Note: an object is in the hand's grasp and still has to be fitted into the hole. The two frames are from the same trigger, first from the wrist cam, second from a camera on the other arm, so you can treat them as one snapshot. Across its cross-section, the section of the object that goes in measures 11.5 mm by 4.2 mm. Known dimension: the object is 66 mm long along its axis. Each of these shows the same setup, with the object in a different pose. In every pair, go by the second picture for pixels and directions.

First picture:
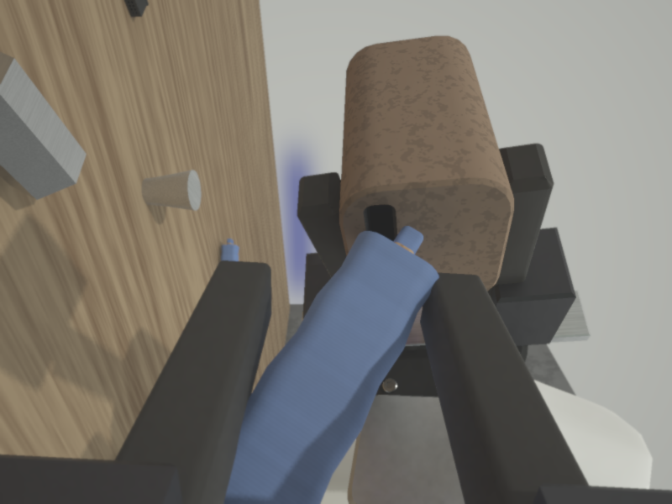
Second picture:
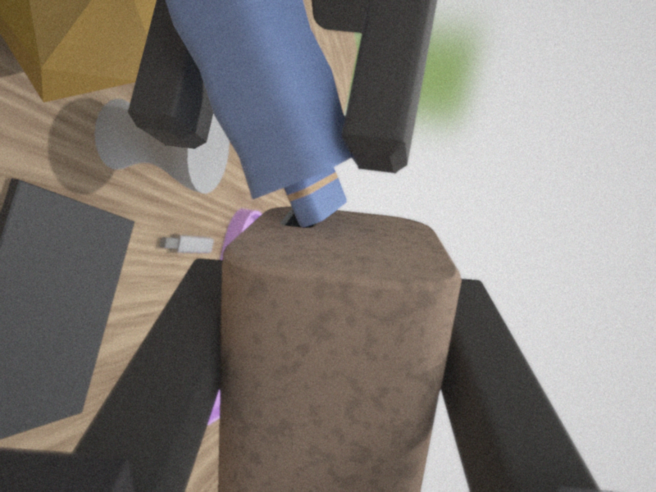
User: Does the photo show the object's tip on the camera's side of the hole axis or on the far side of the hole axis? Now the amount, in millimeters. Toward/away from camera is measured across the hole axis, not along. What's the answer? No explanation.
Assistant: Camera's side, 3.2 mm
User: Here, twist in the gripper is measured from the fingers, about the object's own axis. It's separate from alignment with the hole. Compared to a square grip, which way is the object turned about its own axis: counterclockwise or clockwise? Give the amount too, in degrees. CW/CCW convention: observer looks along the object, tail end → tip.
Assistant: Clockwise, 9.3 deg
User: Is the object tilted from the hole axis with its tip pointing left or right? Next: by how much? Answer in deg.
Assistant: Right, 27.4 deg
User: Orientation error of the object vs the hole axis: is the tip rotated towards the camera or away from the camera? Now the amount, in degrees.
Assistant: Towards, 4.7 deg
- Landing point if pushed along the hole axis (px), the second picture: (324, 224)
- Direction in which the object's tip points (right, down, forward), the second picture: [0.38, 0.90, 0.20]

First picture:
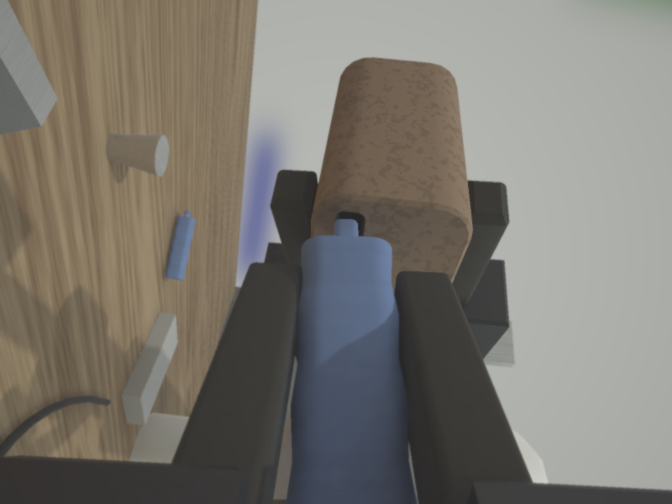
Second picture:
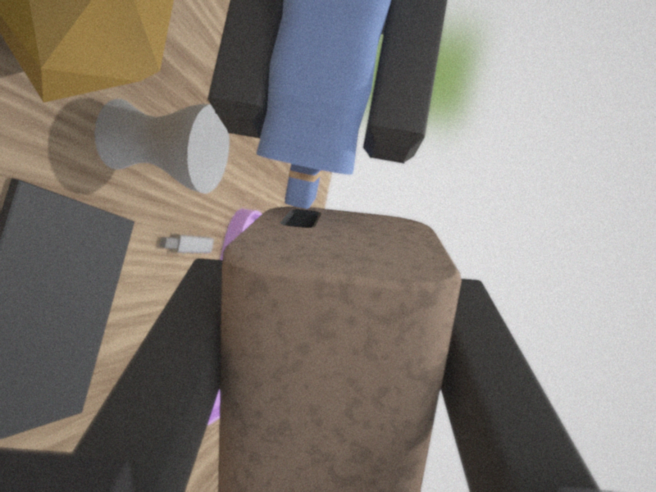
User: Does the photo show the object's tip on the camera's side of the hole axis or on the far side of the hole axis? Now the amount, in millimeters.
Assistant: Far side, 1.6 mm
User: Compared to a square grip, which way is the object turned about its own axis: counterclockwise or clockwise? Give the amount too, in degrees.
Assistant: 0.0 deg
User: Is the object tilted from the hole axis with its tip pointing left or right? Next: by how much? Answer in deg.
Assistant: Left, 6.6 deg
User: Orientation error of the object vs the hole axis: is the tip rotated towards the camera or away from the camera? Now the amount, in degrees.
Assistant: Towards, 0.7 deg
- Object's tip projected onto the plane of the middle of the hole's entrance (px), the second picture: (299, 215)
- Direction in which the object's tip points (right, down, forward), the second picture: [-0.20, 0.94, 0.27]

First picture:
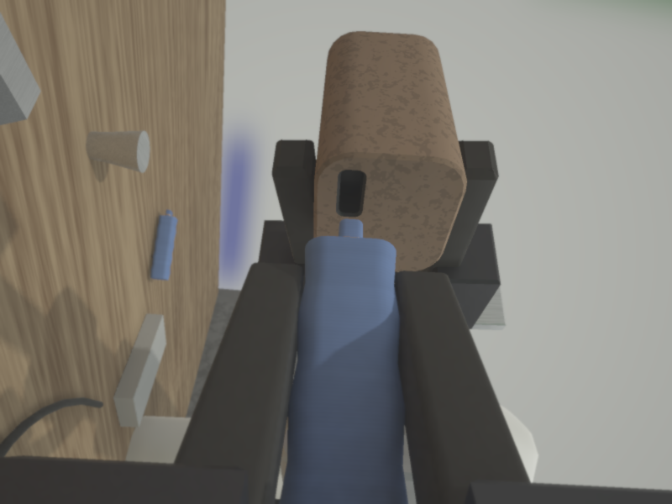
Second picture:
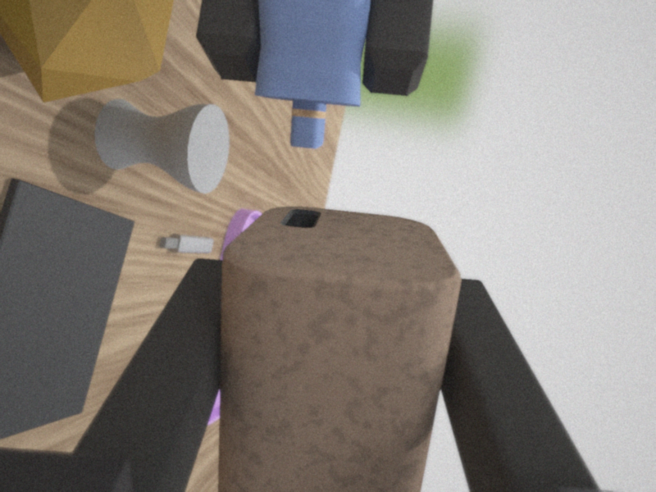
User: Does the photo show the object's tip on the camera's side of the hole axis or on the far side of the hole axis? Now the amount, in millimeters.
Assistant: 0.0 mm
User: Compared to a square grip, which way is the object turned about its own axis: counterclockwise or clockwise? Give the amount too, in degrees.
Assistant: 0.0 deg
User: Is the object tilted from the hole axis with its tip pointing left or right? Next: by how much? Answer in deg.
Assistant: 0.0 deg
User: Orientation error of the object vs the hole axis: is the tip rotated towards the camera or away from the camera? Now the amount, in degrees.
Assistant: 0.0 deg
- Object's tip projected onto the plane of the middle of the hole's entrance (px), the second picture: (302, 217)
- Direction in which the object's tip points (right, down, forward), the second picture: [-0.09, 0.95, 0.29]

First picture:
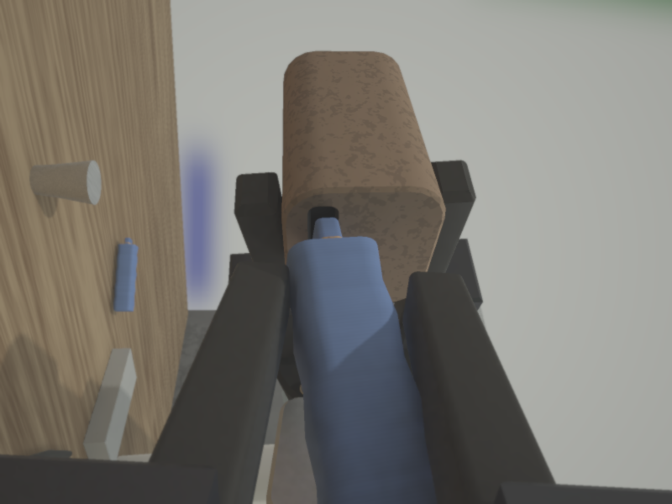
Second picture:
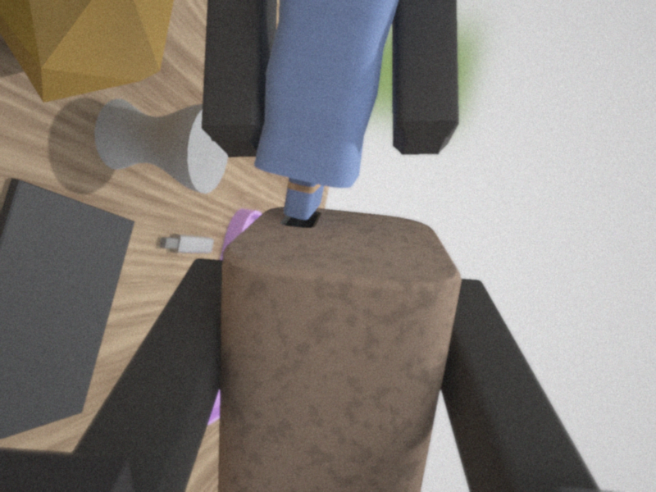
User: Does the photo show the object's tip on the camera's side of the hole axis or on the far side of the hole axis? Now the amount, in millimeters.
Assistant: Far side, 0.1 mm
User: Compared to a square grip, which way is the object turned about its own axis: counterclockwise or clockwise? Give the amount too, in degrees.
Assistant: Clockwise, 6.0 deg
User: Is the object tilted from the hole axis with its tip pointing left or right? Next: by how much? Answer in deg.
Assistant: Left, 5.8 deg
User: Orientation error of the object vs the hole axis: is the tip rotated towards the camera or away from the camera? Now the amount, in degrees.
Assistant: Away, 5.0 deg
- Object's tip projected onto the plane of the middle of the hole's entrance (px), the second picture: (302, 217)
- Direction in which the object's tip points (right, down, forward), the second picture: [-0.19, 0.91, 0.36]
